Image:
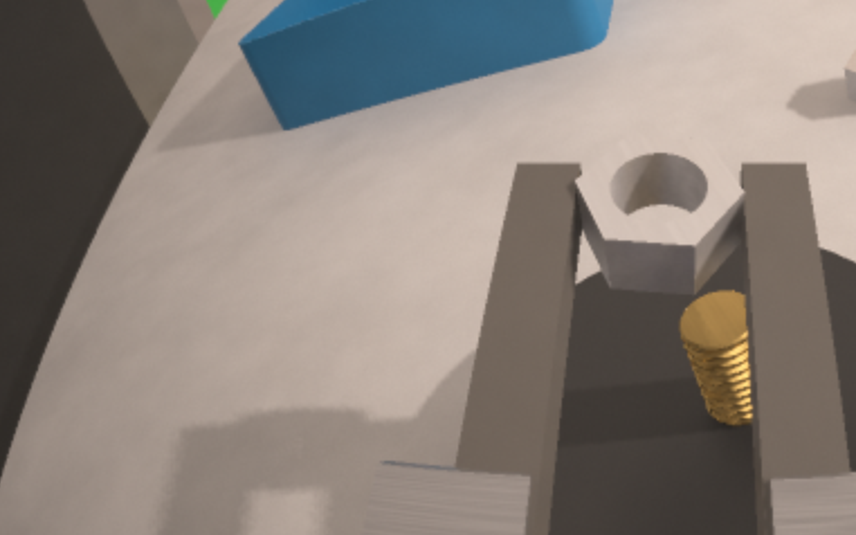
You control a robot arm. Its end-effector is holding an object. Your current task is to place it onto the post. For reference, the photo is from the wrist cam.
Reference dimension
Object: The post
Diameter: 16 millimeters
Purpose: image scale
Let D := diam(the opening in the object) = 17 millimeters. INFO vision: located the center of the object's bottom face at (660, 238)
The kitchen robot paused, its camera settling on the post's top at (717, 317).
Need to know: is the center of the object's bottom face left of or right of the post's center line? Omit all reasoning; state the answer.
left
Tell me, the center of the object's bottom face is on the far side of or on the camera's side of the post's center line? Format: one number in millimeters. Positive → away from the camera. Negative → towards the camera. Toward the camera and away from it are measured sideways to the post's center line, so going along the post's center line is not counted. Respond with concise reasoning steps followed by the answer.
Bottom at (660, 238), post at (717, 317)
Gap along the axis ≈ 17.0 mm
Pushed straight on, it lands at (682, 301)
Its miss has a component of 26.3 px away from the camera
Scale that way ≈ 3.53 px/mm
Offset = 26.3 / 3.53 = 7.5 mm
So: 7.5
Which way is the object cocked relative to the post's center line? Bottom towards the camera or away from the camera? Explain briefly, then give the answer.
If it were straight, the object would be seen about 52° from end-on
It's seen about 41° from end-on
Its tail end leans 52 - 41 = 11° towards the camera, so its bottom points away from the camera
So: away
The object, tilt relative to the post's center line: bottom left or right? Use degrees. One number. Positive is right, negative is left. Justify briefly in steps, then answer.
Bottom at (660, 238)
10 mm back along its center line: (659, 200)
If it were straight, that would be at (646, 195)
The difference has a component of 10.9 px right
At about 5.65 px/mm, that's 10.9 / 5.65 = 1.9 mm
Its tail end leans asin(1.9 / 10) = 11° that way, so its bottom points left
So: -11
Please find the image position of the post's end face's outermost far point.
(709, 293)
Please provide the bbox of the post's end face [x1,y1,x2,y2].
[681, 291, 754, 346]
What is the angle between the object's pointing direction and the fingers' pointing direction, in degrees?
90
